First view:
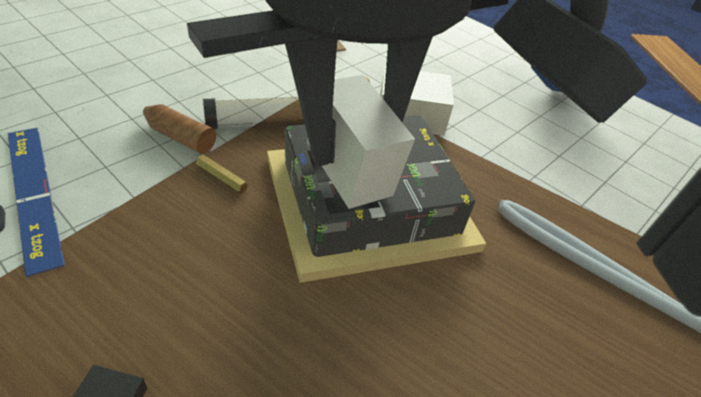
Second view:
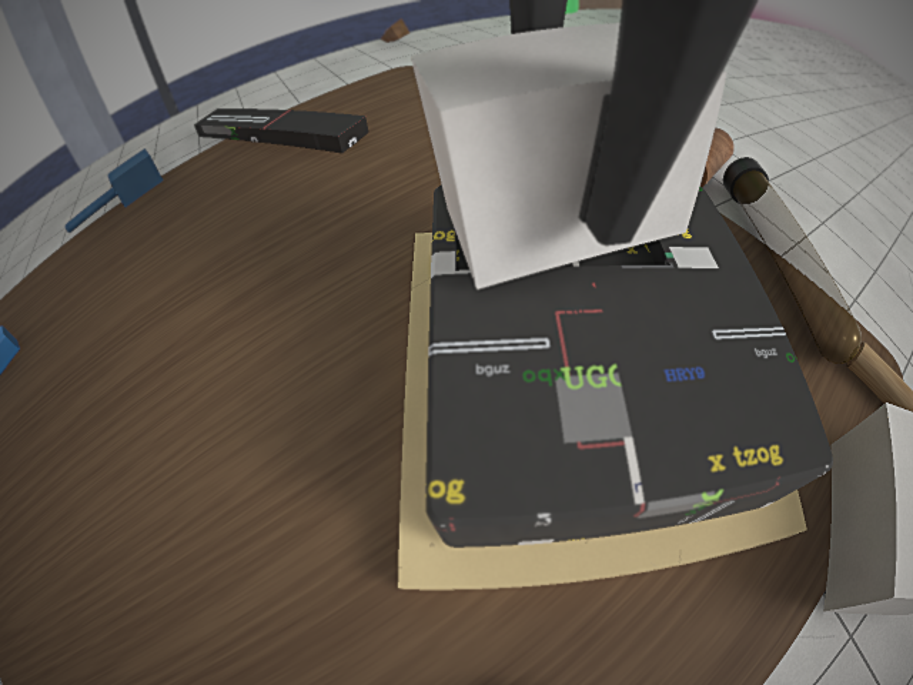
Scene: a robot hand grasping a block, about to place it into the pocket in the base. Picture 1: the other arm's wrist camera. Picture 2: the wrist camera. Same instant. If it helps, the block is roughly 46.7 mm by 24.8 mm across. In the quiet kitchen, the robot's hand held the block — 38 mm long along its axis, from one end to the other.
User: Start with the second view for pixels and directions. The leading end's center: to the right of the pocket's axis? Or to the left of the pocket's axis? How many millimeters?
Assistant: Right, 1 mm
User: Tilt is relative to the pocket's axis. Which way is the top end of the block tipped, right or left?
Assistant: It's tipped left.
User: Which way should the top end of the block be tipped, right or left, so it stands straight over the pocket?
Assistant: It should be tipped right.
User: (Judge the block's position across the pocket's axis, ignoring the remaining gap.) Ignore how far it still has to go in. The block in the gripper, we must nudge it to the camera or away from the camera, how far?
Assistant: Away from the camera, 3 mm.
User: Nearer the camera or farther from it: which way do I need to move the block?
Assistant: Farther from it.
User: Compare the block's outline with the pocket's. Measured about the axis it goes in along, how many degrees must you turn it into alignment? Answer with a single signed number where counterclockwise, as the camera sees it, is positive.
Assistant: -12.6 degrees
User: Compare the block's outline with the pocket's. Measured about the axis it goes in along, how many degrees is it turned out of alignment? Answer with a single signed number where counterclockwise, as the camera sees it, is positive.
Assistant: +12.6 degrees
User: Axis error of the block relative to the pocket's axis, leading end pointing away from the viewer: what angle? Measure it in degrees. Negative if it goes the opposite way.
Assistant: 4.8
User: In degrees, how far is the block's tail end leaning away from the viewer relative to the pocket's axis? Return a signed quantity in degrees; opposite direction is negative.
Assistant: -4.8
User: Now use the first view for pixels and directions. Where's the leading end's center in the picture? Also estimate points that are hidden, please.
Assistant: (348, 168)
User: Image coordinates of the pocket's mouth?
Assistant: (342, 177)
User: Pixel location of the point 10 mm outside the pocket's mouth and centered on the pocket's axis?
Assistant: (343, 162)
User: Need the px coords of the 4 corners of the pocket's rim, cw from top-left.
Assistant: (307, 150), (352, 146), (380, 207), (329, 214)
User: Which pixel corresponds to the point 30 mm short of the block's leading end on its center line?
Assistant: (361, 122)
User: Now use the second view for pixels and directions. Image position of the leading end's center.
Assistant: (565, 217)
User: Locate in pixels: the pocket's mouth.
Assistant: (558, 227)
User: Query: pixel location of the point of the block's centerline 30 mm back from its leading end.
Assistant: (567, 91)
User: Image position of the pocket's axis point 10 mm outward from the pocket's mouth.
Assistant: (562, 191)
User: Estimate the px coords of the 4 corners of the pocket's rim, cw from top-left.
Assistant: (453, 198), (637, 195), (670, 265), (455, 271)
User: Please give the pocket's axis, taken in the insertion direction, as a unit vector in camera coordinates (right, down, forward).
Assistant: [0.06, 0.57, 0.82]
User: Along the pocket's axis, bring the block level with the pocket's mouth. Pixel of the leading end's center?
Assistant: (562, 236)
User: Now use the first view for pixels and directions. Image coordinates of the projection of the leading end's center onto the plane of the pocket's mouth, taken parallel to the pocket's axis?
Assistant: (347, 176)
